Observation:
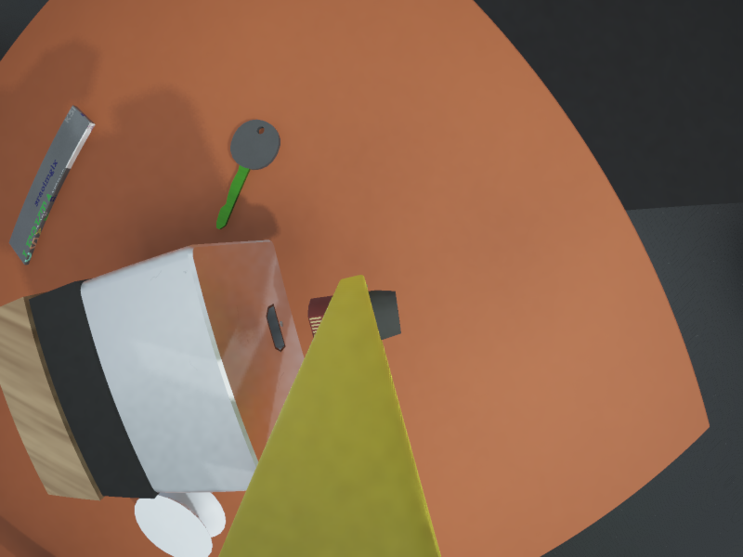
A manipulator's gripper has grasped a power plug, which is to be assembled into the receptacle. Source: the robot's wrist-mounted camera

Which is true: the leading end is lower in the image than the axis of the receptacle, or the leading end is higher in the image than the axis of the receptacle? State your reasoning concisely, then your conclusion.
Leading end at (313, 323), receptacle at (275, 328)
Gap along the axis ≈ 13.1 mm
Pushed straight in, it lands at (276, 331)
Its miss has a component of 2.8 px down in the image
Scale that way ≈ 3.02 px/mm
Offset = 2.8 / 3.02 = 0.9 mm
=> Lower
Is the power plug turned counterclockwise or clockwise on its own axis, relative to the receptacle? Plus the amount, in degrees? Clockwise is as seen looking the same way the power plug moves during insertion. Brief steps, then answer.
Across its leading end, its midline runs from (308, 304) to (317, 341)
Matched to the receptacle, that would run from (309, 302) to (316, 343)
So it's rolled about 17° counterclockwise
=> 17° counterclockwise
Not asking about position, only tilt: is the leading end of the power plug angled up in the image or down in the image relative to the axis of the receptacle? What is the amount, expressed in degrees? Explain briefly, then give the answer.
Leading end at (313, 323)
20 mm back along its center line: (374, 315)
If it were straight, that would be at (373, 310)
The difference has a component of 5.7 px down in the image
At about 3.14 px/mm, that's 5.7 / 3.14 = 1.8 mm
Its tail end leans asin(1.8 / 20) = 5° that way, so its leading end points up in the image
=> 5° up
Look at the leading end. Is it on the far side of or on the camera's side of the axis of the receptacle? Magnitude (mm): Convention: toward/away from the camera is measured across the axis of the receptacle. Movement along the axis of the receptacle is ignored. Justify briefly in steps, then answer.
Leading end at (313, 323), receptacle at (275, 328)
Gap along the axis ≈ 13.1 mm
Pushed straight in, it lands at (276, 331)
Its miss has a component of 0.3 px away from the camera
Scale that way ≈ 1.0 px/mm
Offset = 0.3 / 1.0 = 0.3 mm
=> 0.3 mm to the far side
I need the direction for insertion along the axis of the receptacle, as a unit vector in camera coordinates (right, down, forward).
[-0.97, 0.23, 0.07]
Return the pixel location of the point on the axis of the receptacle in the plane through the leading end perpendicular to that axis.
(312, 320)
